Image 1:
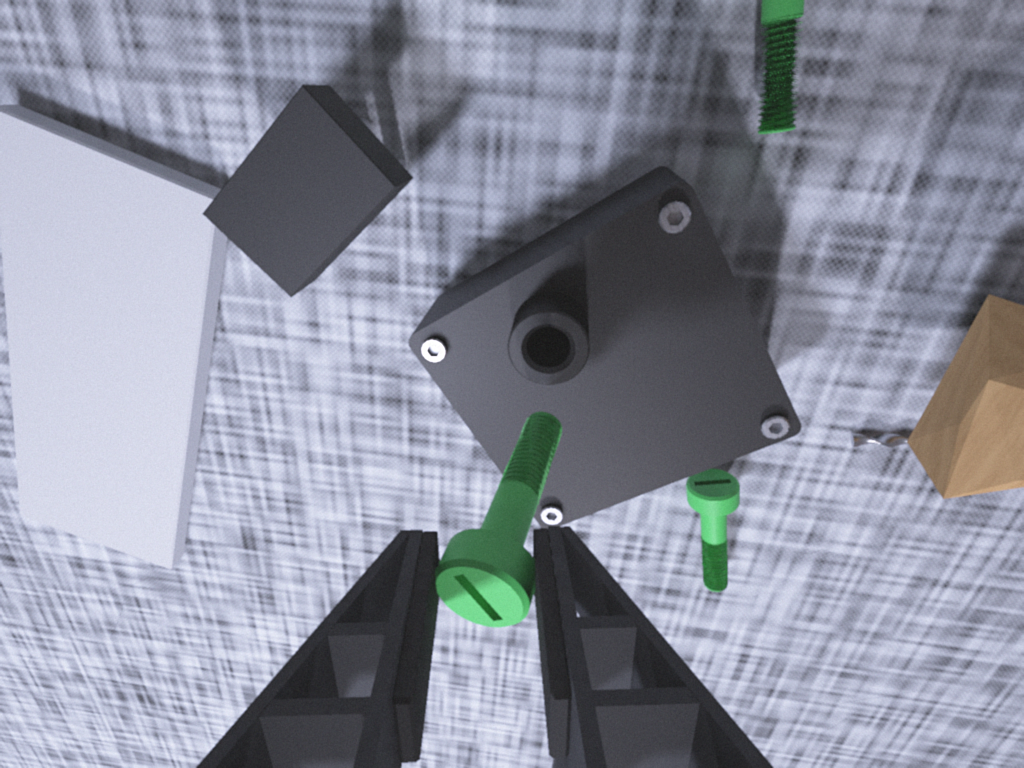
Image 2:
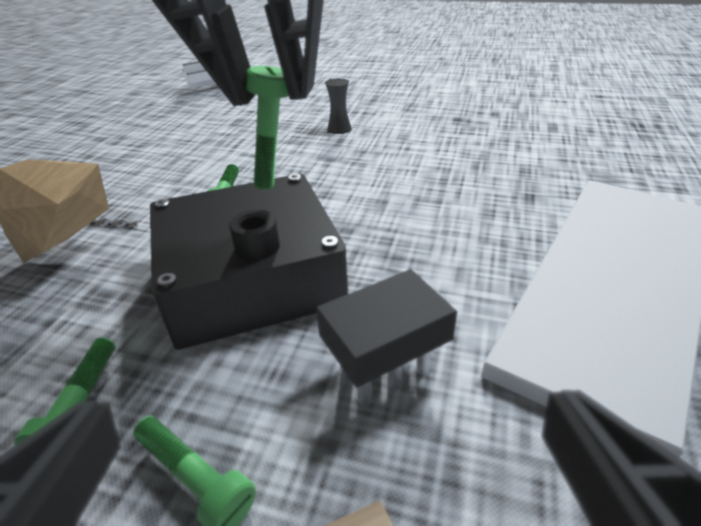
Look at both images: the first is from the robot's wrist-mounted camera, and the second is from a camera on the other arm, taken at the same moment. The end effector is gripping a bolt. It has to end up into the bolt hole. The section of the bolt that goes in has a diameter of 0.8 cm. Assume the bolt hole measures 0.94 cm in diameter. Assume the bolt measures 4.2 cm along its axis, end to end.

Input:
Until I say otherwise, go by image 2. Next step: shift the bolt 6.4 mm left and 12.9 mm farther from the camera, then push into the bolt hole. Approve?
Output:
No. That move goes the wrong way. Tilt the bolt's rear end 12° left, pivoting on its tip. Move the bolt 6.4 mm left and 12.9 mm closer to the camera. Then push it straight in.
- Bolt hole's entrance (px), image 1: [548, 349]
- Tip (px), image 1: [544, 425]
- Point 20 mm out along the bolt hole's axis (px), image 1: [543, 396]
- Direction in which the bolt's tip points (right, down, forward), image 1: [0.28, -0.53, 0.80]
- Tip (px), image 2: [263, 185]
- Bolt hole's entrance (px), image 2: [252, 221]
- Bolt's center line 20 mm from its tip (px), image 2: [266, 135]
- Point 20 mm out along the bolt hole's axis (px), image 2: [242, 172]
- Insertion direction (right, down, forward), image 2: [0.04, 0.78, 0.62]
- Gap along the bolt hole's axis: 7.0 mm
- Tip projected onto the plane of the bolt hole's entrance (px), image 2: [266, 201]
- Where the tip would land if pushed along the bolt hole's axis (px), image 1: [546, 408]

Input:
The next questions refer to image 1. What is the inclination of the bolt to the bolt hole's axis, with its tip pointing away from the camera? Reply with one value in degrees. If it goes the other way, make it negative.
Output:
-7

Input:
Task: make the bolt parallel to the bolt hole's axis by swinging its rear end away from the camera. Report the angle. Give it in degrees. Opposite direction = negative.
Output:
-7
